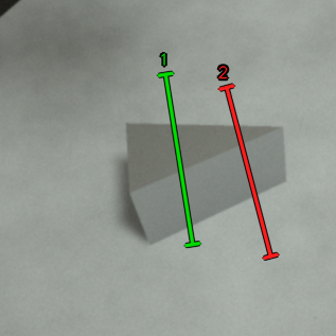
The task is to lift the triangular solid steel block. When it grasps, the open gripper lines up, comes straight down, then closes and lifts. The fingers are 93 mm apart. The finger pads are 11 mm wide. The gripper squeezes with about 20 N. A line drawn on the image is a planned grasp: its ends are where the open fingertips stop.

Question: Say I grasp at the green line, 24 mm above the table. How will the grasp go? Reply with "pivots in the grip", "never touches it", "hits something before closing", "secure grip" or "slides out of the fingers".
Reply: secure grip
